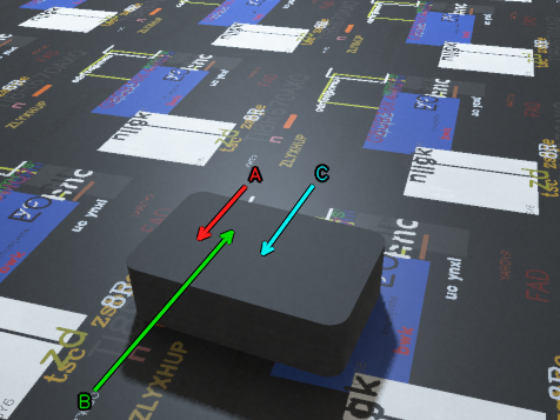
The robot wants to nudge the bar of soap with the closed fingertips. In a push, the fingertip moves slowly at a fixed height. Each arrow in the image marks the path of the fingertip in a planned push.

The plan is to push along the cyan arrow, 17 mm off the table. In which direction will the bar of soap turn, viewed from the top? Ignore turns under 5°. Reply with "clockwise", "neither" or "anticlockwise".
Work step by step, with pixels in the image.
The push goes from (312, 186) to (263, 253).
In the image, it goes mostly down.
The center of mass is at (259, 275). Projected to the push's height, it's at (258, 262).
The push's line passes through the center of mass.
Pushing down, through the center of mass, slides it with almost no turn.
Answer: neither
